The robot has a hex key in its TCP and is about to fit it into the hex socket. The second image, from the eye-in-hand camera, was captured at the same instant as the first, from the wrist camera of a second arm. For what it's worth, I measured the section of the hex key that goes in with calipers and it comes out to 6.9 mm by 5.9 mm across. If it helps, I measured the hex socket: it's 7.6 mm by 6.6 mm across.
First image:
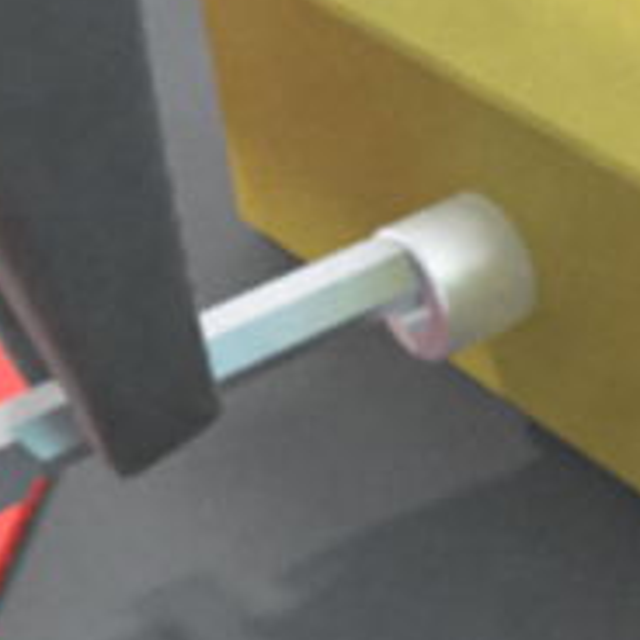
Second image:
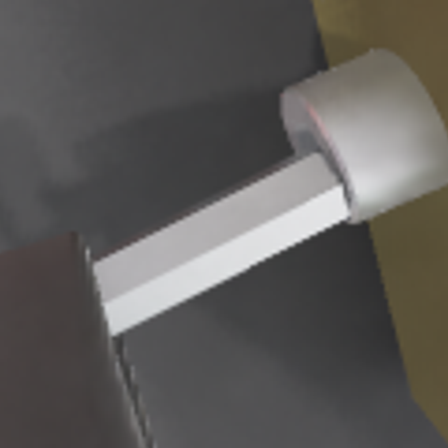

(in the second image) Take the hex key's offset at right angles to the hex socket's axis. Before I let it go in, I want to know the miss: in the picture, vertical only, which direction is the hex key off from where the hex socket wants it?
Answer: Down
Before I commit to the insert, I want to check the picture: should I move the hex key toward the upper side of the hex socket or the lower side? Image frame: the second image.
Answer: Move it toward the upper side in the picture.
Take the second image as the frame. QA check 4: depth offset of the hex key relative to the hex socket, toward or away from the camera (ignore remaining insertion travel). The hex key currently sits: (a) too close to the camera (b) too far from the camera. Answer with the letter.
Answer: a
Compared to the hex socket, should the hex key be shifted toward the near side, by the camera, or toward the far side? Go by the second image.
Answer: Toward the far side, 2.5 mm.
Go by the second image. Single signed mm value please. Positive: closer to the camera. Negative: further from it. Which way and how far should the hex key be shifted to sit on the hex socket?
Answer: -2.5
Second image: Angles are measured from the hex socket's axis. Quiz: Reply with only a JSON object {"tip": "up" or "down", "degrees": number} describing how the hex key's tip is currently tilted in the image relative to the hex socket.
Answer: {"tip": "up", "degrees": 3.3}
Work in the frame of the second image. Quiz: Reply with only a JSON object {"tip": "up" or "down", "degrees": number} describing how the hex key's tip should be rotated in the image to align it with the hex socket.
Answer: {"tip": "down", "degrees": 3.3}
